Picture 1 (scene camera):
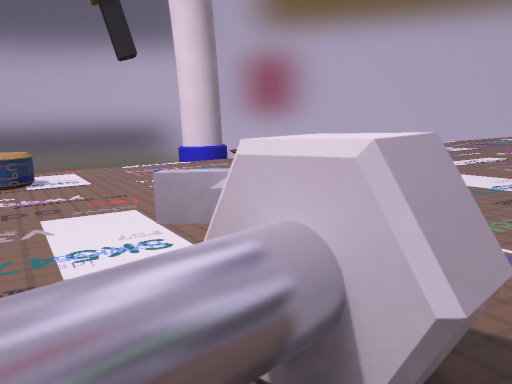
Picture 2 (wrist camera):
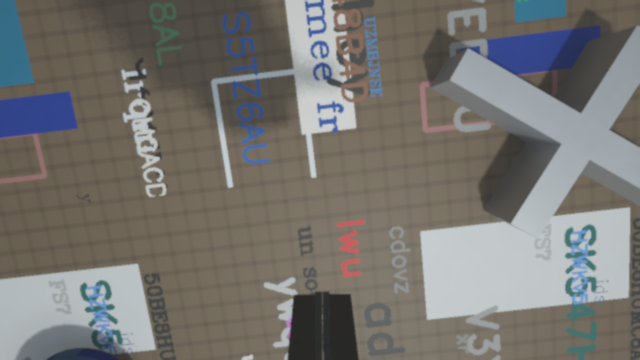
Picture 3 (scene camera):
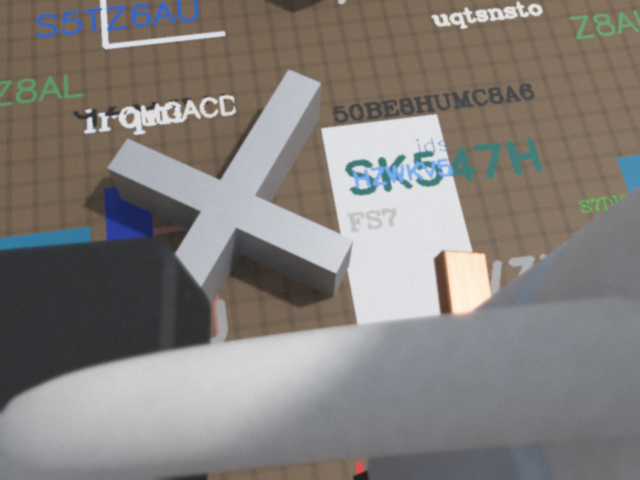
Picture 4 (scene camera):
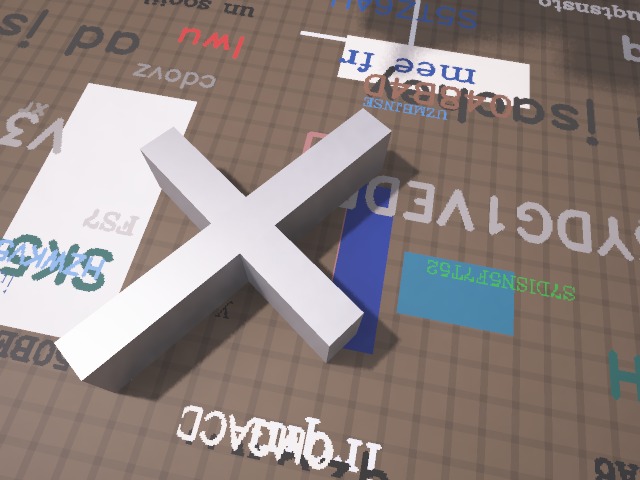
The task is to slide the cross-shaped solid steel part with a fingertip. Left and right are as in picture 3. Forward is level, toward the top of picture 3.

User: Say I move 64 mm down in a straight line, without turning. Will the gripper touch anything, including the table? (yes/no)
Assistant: no
